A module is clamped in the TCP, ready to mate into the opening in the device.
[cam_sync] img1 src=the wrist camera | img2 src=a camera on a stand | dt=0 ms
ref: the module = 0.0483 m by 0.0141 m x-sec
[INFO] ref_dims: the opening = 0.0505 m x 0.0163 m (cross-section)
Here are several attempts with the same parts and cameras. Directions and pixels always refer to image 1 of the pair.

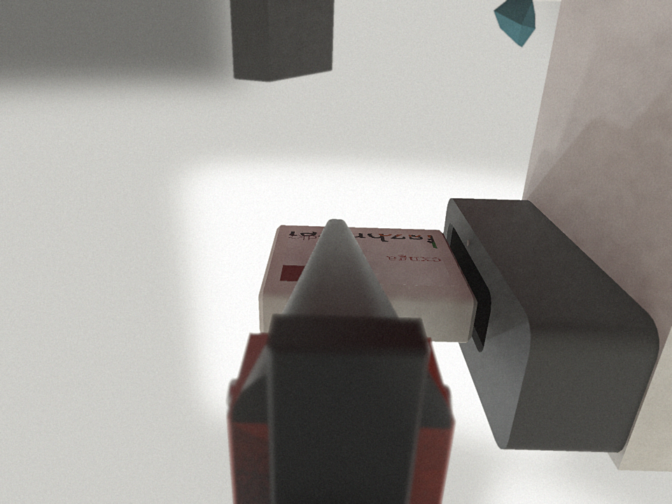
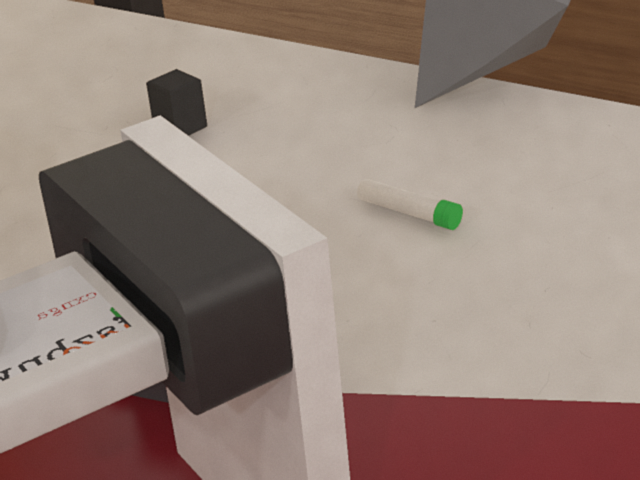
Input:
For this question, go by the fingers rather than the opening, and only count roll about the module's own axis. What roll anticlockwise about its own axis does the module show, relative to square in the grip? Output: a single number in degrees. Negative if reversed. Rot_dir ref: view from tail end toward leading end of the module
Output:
0

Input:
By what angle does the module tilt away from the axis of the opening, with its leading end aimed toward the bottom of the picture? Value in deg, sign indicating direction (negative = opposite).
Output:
0

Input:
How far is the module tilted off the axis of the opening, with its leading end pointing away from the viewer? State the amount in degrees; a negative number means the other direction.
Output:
0

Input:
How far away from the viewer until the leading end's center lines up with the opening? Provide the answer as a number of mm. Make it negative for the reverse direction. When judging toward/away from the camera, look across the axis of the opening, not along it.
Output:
0

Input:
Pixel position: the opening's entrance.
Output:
(463, 279)

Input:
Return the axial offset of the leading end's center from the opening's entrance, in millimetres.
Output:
2

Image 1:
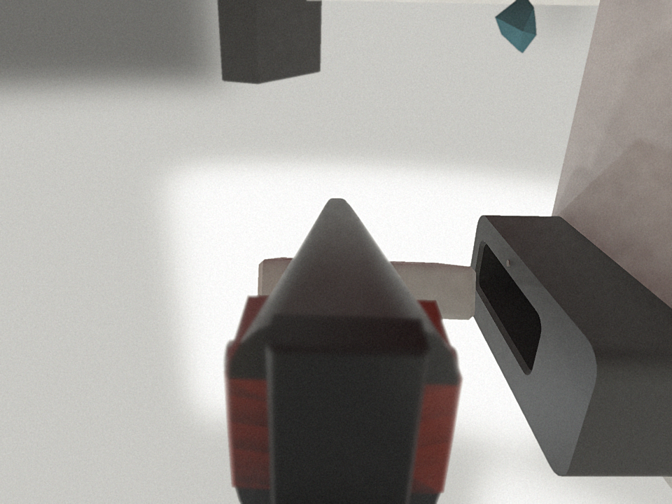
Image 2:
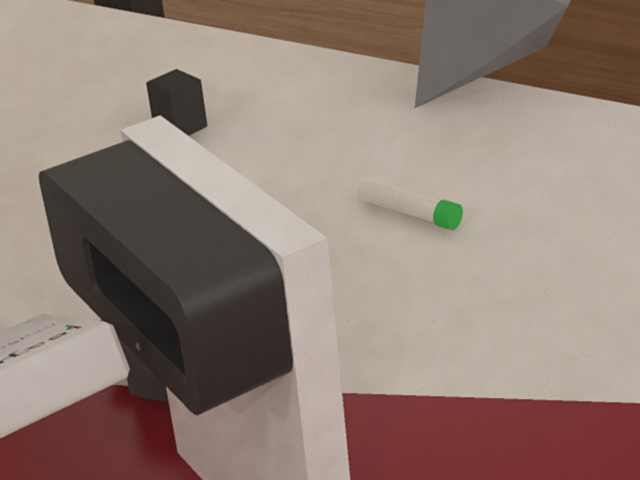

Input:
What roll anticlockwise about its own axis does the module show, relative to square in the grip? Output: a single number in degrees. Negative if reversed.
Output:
25

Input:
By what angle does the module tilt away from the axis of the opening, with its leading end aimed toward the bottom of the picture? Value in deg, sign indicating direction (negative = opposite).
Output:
1

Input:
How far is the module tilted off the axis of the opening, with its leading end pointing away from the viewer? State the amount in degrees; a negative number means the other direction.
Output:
-2

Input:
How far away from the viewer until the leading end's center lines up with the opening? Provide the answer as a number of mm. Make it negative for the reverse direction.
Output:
-1

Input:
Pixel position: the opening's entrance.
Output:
(501, 299)

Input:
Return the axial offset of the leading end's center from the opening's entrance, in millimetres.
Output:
14

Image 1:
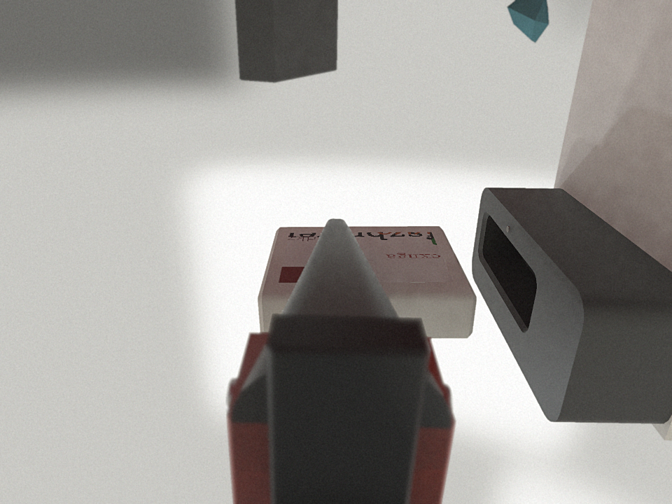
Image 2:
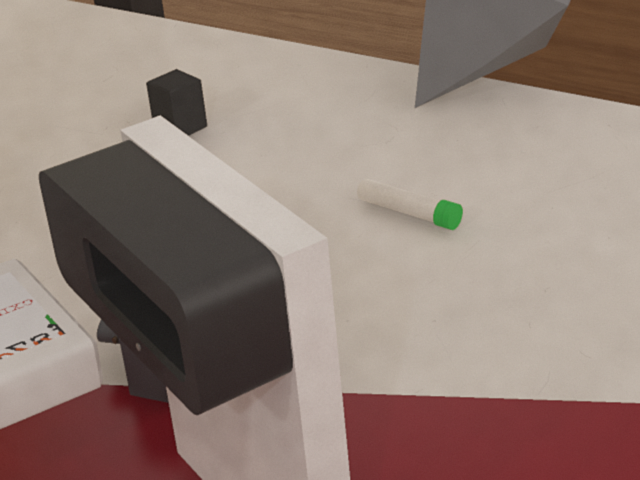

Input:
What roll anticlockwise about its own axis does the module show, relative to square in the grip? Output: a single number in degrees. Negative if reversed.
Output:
0

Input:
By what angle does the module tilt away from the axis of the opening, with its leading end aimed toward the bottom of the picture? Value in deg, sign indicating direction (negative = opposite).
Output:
-1

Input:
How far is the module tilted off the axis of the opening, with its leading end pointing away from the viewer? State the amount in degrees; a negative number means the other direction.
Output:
-1

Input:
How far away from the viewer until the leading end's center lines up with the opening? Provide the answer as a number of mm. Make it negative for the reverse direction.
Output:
6

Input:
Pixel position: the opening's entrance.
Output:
(502, 265)

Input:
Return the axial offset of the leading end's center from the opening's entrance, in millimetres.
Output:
16

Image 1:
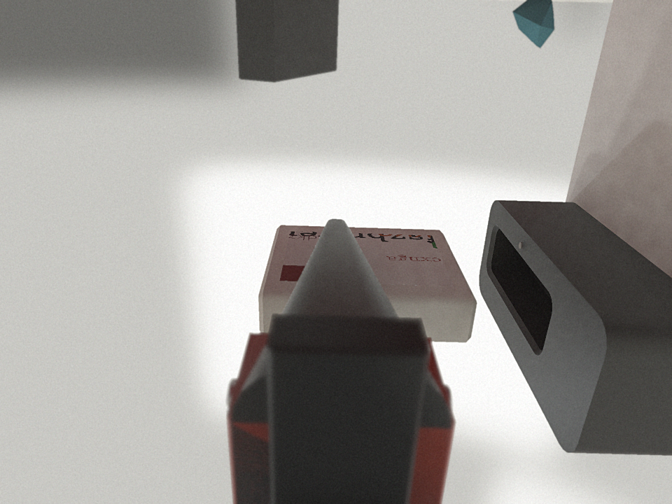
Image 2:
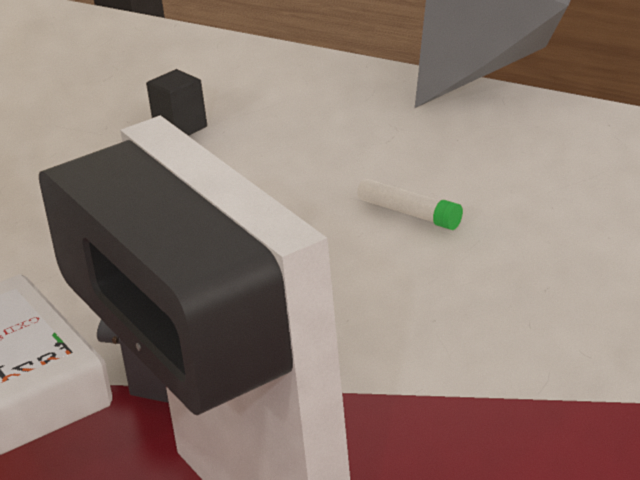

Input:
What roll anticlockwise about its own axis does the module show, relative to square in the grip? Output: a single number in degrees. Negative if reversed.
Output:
0

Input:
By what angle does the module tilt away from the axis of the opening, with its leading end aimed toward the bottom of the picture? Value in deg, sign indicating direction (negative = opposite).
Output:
0

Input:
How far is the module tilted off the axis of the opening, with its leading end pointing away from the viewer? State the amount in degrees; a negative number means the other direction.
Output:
0

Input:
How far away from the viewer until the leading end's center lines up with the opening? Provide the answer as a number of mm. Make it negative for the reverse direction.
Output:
0

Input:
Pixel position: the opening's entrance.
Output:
(513, 282)

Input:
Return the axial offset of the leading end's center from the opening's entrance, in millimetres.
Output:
18

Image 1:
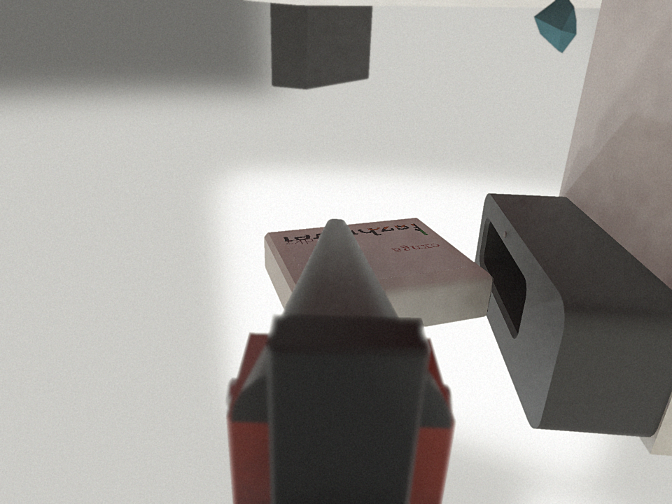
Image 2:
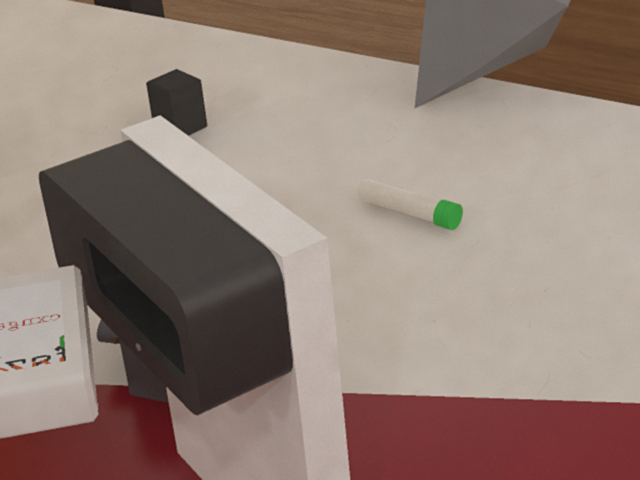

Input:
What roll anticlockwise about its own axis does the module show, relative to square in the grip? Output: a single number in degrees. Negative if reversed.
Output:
0

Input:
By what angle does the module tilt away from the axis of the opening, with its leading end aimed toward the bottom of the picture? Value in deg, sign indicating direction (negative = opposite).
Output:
-10

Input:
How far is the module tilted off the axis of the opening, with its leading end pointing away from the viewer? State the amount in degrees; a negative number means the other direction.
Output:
20

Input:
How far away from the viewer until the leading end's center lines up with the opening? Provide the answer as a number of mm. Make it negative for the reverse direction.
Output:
-5

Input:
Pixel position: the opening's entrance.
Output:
(499, 271)

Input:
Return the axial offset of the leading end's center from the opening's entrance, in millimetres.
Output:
14

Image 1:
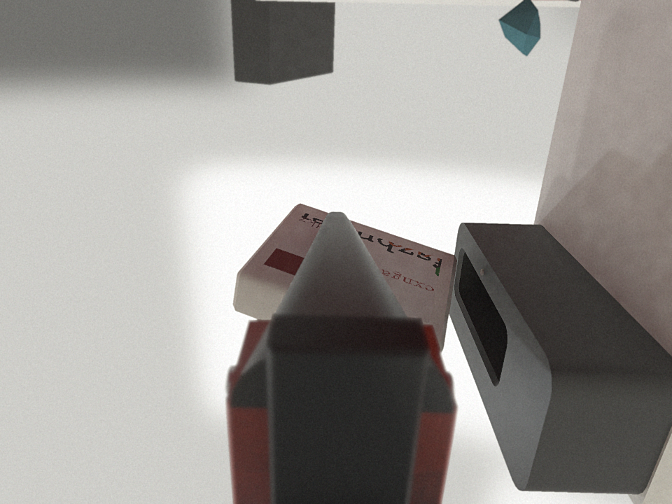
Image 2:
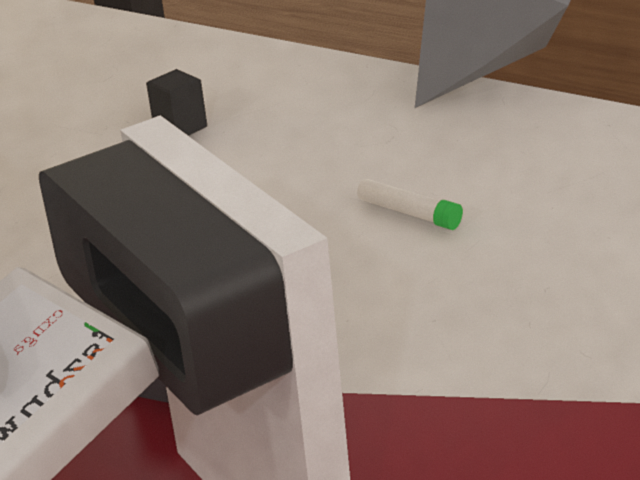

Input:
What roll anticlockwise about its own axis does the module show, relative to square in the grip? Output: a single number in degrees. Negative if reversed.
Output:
-5

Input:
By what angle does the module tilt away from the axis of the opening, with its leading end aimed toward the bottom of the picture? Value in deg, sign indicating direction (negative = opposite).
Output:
18

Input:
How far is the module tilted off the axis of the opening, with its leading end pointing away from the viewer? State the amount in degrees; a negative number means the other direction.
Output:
-6

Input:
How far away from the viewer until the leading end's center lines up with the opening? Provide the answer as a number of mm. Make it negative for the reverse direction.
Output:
3

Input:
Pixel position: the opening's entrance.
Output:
(476, 308)

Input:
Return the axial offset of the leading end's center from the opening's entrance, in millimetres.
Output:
10
